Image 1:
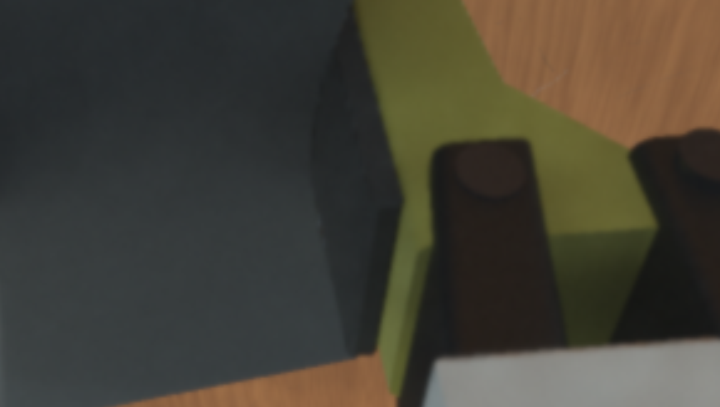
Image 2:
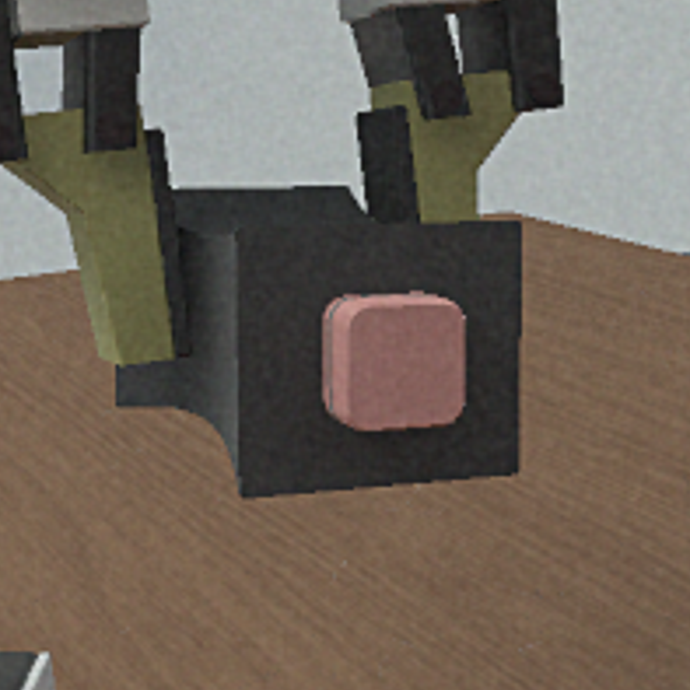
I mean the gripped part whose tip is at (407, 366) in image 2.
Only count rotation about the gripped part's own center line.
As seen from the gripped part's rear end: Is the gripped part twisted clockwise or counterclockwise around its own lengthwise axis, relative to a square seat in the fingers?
Counterclockwise

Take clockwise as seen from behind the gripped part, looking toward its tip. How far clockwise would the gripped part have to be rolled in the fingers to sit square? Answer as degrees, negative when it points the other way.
5.5

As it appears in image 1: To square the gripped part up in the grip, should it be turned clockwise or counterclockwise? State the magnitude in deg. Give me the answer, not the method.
Clockwise, 5.5 degrees
